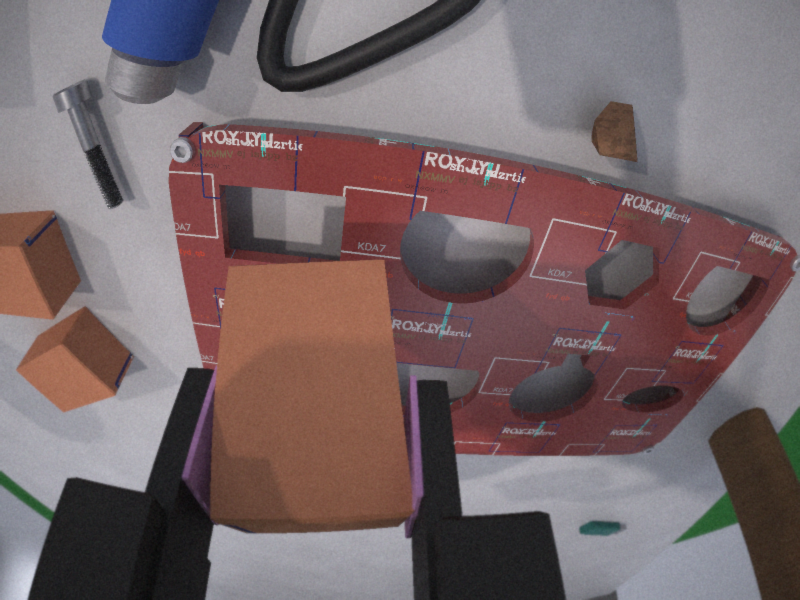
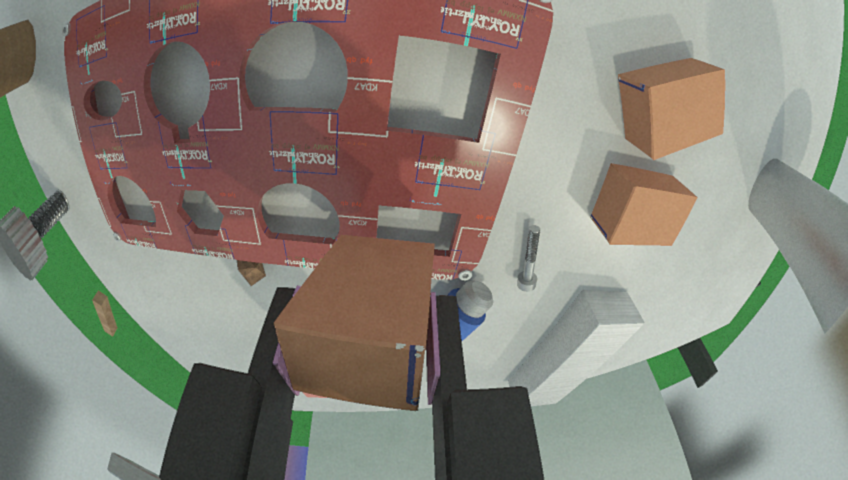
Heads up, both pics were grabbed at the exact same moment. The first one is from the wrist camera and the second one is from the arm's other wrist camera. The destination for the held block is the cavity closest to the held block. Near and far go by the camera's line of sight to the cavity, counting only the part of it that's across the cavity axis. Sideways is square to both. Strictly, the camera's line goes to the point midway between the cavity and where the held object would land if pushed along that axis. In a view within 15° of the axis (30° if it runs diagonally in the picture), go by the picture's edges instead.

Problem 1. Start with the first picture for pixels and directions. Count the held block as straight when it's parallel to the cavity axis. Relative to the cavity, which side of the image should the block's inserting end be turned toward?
Right
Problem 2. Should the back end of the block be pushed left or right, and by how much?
Left, 12.0°
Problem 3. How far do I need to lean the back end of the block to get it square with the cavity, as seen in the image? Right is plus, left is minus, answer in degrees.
-12.0°
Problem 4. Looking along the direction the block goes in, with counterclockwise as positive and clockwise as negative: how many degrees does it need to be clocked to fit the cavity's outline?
-4.6°
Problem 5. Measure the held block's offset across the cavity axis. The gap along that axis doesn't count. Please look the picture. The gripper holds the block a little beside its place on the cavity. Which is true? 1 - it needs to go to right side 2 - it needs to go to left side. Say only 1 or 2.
2
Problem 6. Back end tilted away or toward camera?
away
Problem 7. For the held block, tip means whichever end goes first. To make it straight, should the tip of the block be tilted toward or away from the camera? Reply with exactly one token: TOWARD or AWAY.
AWAY
